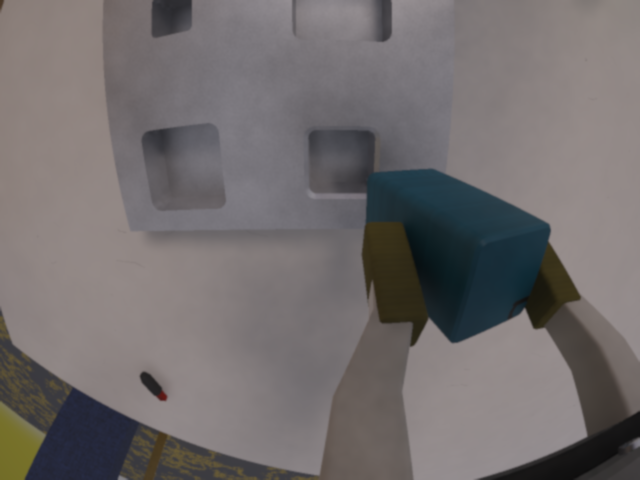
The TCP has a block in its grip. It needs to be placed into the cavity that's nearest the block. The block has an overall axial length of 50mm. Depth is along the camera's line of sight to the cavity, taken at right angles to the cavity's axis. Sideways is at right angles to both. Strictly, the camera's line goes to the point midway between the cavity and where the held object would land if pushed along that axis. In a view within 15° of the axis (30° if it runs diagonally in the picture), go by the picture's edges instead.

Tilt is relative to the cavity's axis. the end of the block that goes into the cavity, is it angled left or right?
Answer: left
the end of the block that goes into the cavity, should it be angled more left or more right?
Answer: right
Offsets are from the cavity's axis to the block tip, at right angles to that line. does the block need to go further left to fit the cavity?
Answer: yes
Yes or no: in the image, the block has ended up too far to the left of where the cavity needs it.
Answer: No
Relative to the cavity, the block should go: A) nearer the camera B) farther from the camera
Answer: A
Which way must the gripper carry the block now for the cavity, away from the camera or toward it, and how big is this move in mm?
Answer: Toward the camera, 15.5 mm.
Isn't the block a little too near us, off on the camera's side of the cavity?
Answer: No
